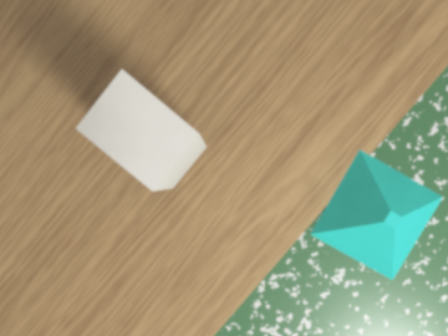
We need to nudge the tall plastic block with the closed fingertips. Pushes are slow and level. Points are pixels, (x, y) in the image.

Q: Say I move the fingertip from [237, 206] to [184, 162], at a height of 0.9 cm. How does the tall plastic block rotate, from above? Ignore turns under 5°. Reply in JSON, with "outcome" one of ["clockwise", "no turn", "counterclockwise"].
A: {"outcome": "no turn"}
